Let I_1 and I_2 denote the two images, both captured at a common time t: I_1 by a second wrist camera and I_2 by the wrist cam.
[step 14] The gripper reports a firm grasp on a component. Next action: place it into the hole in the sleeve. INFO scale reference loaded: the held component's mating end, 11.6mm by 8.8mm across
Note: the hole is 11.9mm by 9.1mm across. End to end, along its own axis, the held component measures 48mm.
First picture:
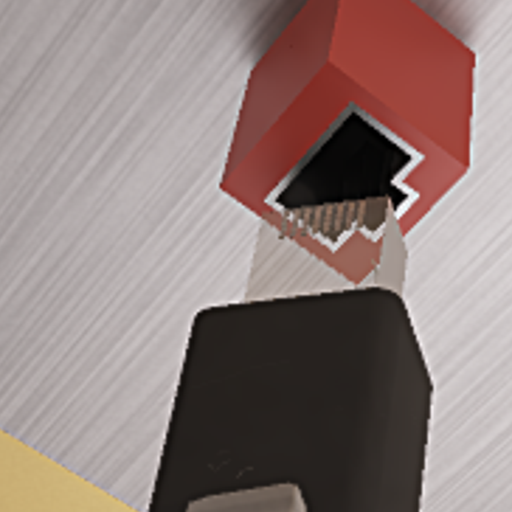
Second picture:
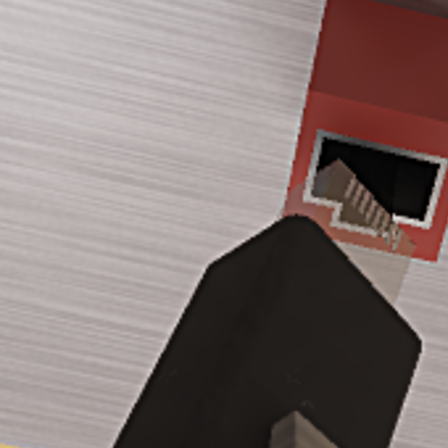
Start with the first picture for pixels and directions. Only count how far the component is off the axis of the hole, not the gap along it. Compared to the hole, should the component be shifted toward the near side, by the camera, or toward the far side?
Toward the near side, 2 mm.
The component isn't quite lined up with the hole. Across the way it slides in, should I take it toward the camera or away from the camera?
toward
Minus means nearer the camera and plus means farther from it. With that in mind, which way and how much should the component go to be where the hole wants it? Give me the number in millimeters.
-2 mm
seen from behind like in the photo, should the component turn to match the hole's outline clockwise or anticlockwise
anticlockwise
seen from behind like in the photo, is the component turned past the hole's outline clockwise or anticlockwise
clockwise
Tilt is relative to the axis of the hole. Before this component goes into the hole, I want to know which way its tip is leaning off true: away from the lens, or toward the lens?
Toward the lens
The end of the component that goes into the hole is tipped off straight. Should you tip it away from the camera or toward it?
away
